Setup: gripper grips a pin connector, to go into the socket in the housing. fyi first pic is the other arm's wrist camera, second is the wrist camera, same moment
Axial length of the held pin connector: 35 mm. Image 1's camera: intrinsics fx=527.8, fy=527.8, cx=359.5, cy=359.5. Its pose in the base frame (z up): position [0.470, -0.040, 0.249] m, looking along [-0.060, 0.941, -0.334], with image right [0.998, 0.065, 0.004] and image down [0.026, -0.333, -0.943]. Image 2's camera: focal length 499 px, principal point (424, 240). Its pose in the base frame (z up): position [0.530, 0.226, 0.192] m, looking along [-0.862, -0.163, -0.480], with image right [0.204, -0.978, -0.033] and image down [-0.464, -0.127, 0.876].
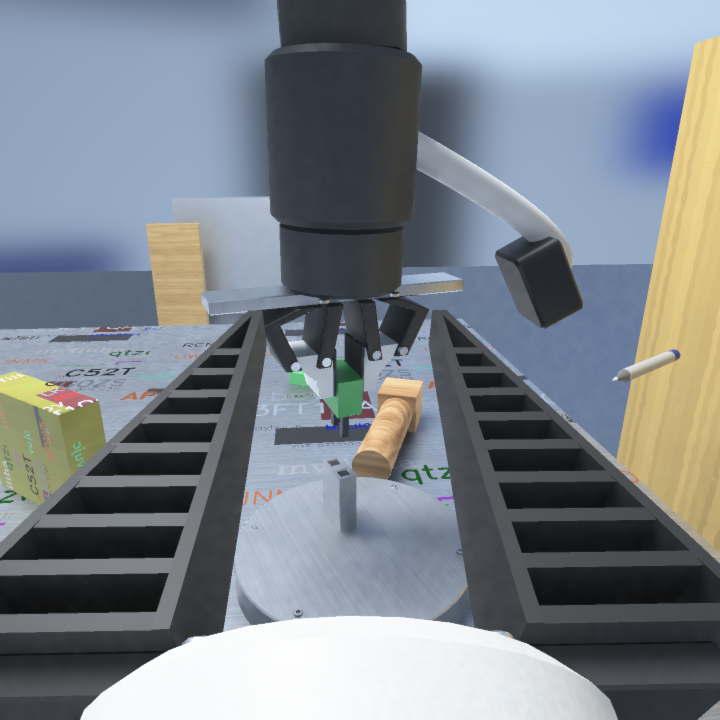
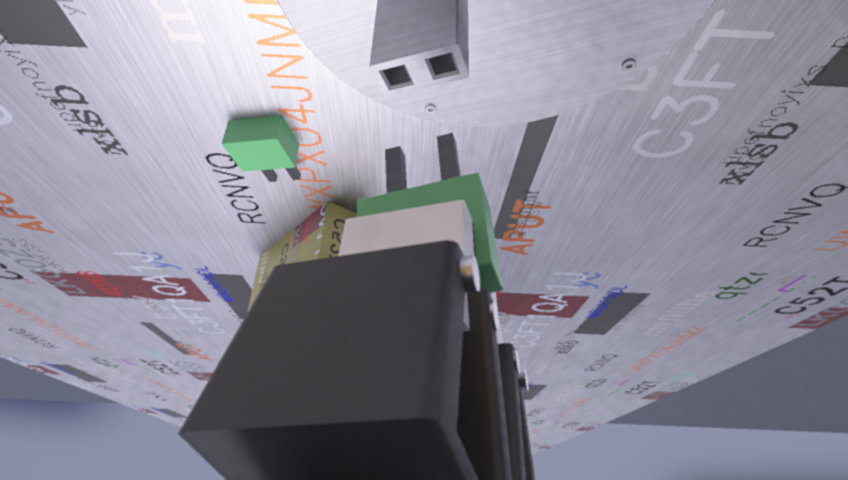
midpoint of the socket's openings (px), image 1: (339, 467)
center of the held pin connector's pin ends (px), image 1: (339, 429)
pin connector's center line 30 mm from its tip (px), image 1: (340, 379)
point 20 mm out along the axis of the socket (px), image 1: (338, 434)
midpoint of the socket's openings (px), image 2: (419, 72)
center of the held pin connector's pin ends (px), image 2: (420, 146)
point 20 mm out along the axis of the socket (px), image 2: (415, 135)
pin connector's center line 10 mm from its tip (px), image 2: (423, 182)
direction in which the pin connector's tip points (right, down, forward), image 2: [-0.07, -0.86, 0.50]
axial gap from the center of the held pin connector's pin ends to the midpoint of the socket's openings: 23.4 mm
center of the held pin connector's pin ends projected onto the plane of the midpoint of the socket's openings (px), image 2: (424, 71)
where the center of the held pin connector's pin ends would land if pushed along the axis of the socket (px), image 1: (339, 468)
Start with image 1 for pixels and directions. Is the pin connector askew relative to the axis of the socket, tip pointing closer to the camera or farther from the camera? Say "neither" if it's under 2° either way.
farther
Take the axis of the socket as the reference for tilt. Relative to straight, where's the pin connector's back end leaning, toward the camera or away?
It's leaning toward the camera.
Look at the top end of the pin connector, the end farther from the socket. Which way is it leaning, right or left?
Right
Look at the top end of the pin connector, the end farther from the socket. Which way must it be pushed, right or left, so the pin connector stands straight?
Left
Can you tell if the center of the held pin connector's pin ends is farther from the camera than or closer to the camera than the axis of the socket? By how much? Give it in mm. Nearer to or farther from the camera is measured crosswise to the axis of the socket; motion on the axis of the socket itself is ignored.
closer, 1.1 mm
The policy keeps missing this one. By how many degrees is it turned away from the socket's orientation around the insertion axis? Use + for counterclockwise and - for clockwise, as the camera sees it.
-3°
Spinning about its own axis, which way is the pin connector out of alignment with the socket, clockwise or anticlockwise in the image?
It's out clockwise.
